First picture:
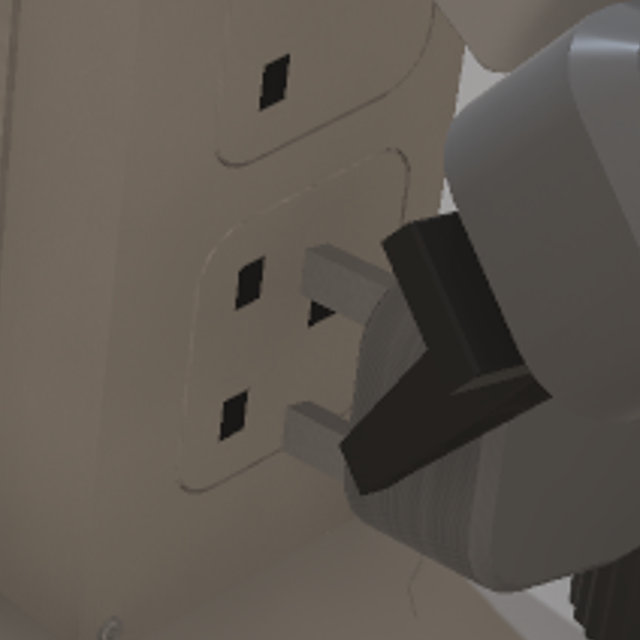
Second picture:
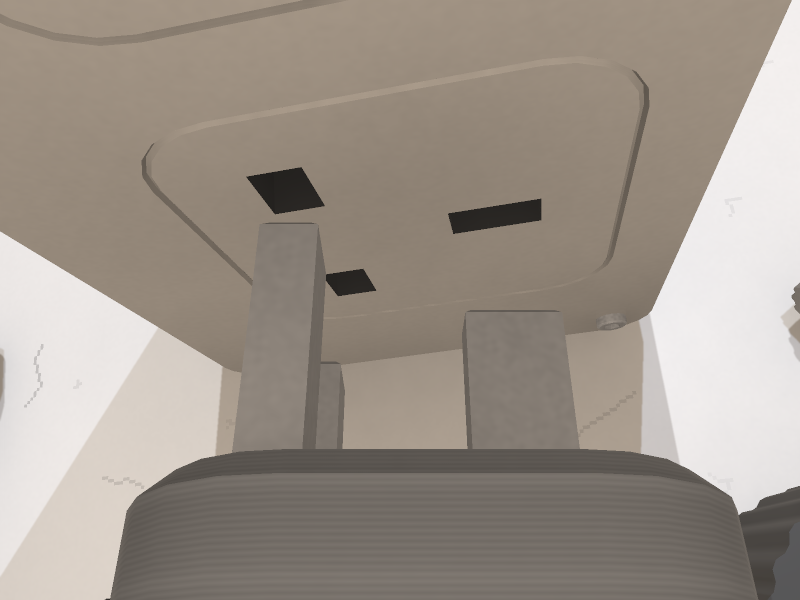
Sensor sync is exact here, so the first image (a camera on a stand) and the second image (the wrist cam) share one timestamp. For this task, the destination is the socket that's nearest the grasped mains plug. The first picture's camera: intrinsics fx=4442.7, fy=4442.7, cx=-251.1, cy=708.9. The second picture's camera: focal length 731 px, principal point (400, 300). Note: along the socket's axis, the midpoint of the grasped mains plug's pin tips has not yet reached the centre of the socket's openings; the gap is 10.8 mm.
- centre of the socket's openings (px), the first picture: (292, 323)
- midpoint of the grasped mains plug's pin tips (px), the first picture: (355, 332)
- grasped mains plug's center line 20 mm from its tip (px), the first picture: (462, 386)
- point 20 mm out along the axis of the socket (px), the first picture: (401, 396)
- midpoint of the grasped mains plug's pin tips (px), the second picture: (422, 318)
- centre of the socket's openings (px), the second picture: (418, 229)
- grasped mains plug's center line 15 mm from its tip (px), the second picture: (425, 493)
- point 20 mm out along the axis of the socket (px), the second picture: (439, 435)
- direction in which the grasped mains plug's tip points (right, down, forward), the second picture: [0.00, -0.86, 0.51]
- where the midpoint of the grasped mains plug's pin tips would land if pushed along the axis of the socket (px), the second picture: (410, 206)
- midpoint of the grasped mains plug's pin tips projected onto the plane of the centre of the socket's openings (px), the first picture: (297, 293)
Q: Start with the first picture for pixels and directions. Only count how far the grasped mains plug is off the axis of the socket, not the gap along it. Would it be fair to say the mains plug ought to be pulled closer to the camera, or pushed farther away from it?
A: pushed
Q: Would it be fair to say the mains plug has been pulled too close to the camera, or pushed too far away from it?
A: pulled
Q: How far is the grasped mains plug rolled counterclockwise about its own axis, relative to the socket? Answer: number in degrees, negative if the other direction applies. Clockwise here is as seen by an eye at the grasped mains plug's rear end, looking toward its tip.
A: -11
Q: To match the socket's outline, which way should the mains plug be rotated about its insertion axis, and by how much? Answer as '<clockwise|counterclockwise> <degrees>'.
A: counterclockwise 11
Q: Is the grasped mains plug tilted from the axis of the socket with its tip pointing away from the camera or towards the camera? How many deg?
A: 10 degrees away
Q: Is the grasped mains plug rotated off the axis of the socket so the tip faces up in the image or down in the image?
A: down
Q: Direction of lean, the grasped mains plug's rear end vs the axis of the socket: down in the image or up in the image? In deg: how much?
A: 6 degrees up
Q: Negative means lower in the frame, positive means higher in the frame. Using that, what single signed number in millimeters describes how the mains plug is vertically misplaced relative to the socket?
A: +3.5 mm
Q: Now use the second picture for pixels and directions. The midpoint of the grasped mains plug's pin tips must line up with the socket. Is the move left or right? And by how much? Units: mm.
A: 0.5 mm right
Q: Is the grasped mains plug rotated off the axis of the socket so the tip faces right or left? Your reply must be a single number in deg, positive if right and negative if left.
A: 4
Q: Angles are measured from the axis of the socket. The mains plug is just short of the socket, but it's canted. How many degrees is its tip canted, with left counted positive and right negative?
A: -4°
